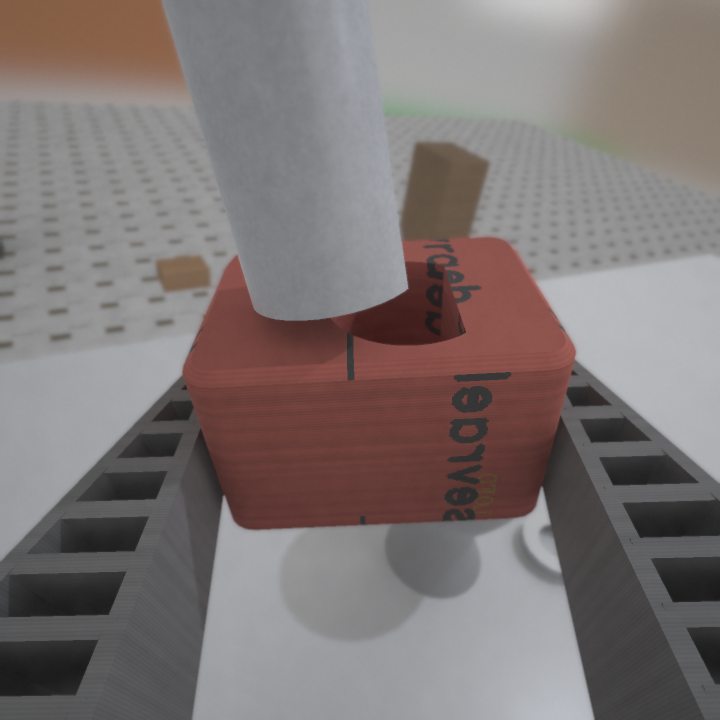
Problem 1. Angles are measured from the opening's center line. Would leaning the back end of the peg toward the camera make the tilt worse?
No
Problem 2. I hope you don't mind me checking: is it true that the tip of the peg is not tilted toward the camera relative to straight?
No
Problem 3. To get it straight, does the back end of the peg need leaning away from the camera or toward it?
Toward the camera
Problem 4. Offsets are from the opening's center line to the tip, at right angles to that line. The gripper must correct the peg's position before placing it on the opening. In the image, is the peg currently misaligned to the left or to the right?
To the left
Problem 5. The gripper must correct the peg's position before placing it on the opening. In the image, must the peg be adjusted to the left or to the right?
To the right
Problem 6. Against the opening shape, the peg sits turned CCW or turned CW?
CCW
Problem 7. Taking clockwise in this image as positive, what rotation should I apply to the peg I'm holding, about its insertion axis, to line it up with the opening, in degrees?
+23°
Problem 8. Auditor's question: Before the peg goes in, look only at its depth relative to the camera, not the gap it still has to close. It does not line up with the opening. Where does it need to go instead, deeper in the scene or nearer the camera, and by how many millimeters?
Deeper in the scene, 2.5 mm
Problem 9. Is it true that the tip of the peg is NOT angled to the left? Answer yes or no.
yes
